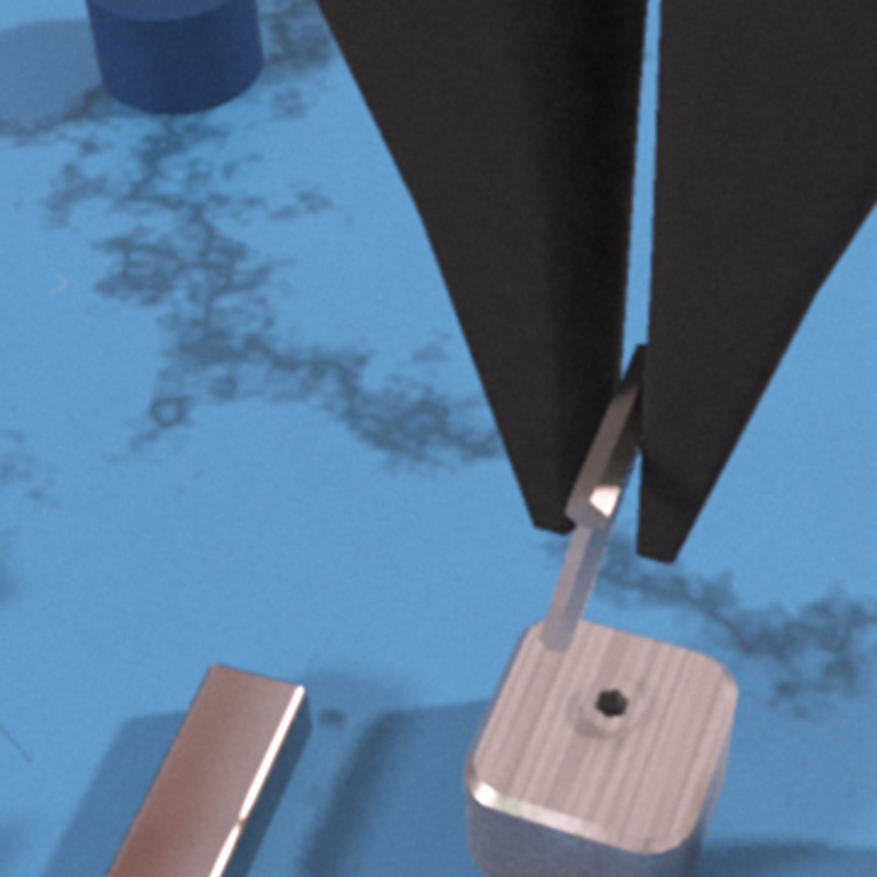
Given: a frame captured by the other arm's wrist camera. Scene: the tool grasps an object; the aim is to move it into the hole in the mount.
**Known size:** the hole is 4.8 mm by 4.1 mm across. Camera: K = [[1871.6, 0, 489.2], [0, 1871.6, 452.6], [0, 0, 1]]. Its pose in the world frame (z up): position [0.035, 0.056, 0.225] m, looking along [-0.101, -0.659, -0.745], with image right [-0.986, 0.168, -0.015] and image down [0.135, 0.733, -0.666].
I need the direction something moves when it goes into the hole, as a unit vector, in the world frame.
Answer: [0.00, 0.00, -1.00]
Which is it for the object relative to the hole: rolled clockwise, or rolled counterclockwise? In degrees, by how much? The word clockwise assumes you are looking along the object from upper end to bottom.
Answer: 0 deg
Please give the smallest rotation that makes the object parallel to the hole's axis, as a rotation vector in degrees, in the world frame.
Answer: [8, 8, 0]
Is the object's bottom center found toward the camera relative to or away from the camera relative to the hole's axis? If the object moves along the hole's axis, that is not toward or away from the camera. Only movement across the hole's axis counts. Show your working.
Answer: Bottom at (556, 638), hole at (611, 703)
Gap along the axis ≈ 21.3 mm
Pushed straight in, it lands at (554, 737)
Its miss has a component of 36.3 px toward the camera
Scale that way ≈ 6.51 px/mm
Offset = 36.3 / 6.51 = 5.6 mm
=> toward
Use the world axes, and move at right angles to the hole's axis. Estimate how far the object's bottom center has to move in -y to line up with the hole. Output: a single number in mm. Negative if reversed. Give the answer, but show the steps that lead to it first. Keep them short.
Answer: Move right ≈ 7.2 mm, along [-0.97, 0.23, 0.00]
Move away from the camera ≈ 5.6 mm, along [-0.23, -0.97, 0.00]
y: 7.2 × 0.23 + 5.6 × -0.97 = -3.8 mm
=> 3.8
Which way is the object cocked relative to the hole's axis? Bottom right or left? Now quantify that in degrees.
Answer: left, 9 deg
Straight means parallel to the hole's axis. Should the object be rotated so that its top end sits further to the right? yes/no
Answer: no
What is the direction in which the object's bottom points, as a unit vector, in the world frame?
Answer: [0.13, -0.13, -0.98]
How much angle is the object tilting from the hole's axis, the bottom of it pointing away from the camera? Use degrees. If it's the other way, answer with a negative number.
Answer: 6
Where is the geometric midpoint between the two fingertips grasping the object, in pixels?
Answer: (626, 493)
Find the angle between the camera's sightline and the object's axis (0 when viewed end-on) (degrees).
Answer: 31 deg
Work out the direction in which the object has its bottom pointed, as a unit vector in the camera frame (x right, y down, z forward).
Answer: [-0.14, 0.58, 0.81]
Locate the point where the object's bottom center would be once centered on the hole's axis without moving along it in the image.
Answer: (617, 604)
